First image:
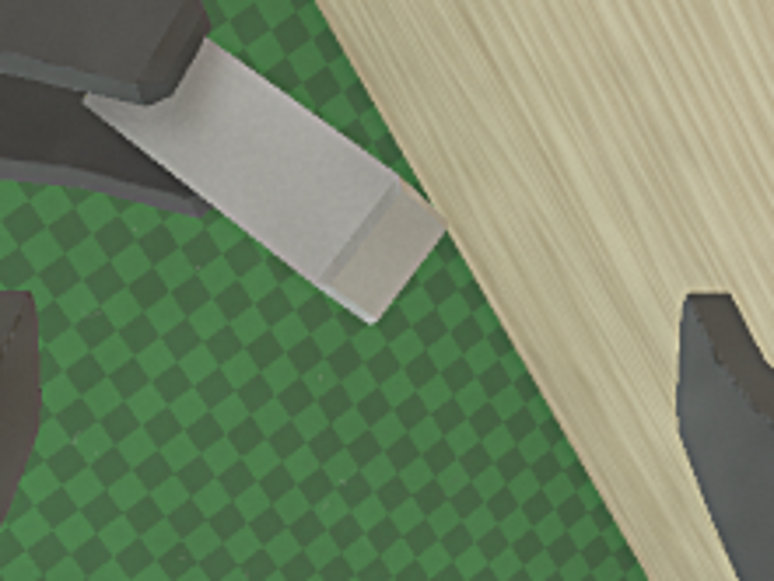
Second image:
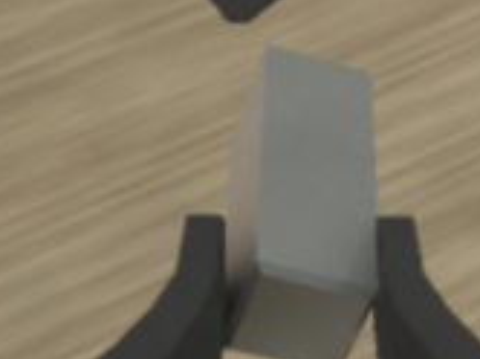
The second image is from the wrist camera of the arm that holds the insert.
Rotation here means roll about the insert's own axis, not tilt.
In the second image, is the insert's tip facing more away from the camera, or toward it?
Away
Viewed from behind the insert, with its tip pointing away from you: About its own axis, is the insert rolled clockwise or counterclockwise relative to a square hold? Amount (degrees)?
Clockwise, 18.0 deg
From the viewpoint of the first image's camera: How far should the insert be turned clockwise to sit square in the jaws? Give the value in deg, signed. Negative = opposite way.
18.0
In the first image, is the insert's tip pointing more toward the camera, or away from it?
Toward
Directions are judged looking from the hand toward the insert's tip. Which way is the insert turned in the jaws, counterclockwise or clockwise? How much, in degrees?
Clockwise, 18.0 deg
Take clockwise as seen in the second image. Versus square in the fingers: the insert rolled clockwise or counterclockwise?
Clockwise
